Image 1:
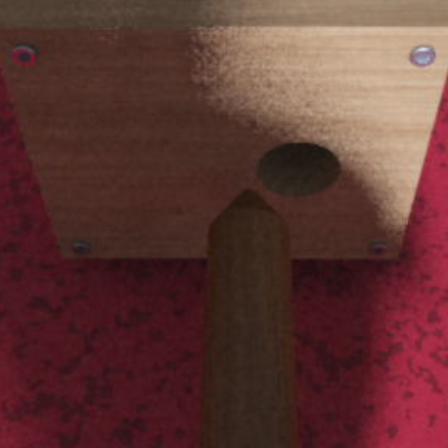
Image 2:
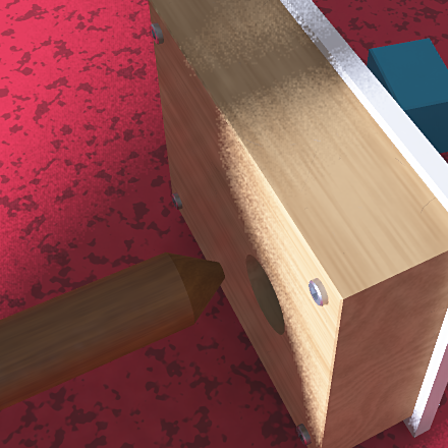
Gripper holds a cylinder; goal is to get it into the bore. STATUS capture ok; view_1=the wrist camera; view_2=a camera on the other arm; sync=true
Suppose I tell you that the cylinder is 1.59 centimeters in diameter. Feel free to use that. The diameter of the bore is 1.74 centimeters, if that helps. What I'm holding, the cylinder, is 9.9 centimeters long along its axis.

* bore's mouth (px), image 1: (298, 170)
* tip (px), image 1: (249, 194)
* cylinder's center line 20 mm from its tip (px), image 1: (248, 279)
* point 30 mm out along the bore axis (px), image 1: (305, 298)
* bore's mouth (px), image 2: (264, 294)
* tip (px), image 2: (221, 270)
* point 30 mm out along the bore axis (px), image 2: (124, 357)
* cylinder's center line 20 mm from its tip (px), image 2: (131, 308)
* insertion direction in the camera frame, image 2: [0.88, -0.33, 0.33]
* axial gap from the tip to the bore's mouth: 5.1 mm
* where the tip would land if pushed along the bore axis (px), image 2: (243, 260)
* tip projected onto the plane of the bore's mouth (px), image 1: (249, 175)
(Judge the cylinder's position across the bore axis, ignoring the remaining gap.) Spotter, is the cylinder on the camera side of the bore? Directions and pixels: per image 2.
No
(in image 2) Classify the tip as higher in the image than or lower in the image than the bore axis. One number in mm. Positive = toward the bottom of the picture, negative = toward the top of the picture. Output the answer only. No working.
-8.1
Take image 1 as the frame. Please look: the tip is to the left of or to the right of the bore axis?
left
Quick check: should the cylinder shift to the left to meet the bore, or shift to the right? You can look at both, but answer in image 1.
It should shift to the right.
